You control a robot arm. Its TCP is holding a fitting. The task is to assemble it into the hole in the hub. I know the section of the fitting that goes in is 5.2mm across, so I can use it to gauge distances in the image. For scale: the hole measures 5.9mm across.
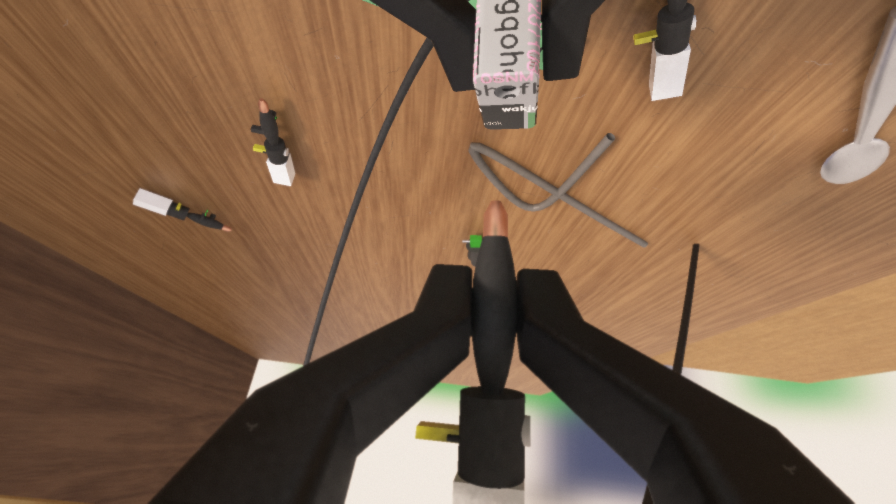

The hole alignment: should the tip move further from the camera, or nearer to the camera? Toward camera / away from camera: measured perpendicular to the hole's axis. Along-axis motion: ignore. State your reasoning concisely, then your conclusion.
Tip at (496,201), hole at (507,92)
Gap along the axis ≈ 25.7 mm
Pushed straight in, it lands at (500,90)
Its miss has a component of 2.2 px nearer to the camera
Scale that way ≈ 2.29 px/mm
Offset = 2.2 / 2.29 = 1.0 mm
=> further

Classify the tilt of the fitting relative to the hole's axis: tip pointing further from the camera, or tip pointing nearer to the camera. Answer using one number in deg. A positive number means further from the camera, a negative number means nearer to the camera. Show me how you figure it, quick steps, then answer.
Tip at (496,201)
50 mm back along its center line: (491,453)
If it were straight, that would be at (486,450)
The difference has a component of 2.3 px nearer to the camera
At about 1.93 px/mm, that's 2.3 / 1.93 = 1.2 mm
Its back end leans asin(1.2 / 50) = 1° that way, so its tip points further from the camera
=> 1

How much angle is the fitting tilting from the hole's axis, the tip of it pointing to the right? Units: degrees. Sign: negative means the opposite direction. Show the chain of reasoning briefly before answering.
Tip at (496,201)
50 mm back along its center line: (491,453)
If it were straight, that would be at (486,450)
The difference has a component of 4.8 px to the right
At about 5.2 px/mm, that's 4.8 / 5.2 = 0.9 mm
Its back end leans asin(0.9 / 50) = 1° that way, so its tip points to the left
=> -1

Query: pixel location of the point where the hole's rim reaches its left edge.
(493,92)

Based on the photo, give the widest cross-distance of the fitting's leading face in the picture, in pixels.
11 px

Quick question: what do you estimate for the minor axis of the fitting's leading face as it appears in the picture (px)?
3 px

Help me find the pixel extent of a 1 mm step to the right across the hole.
4.5
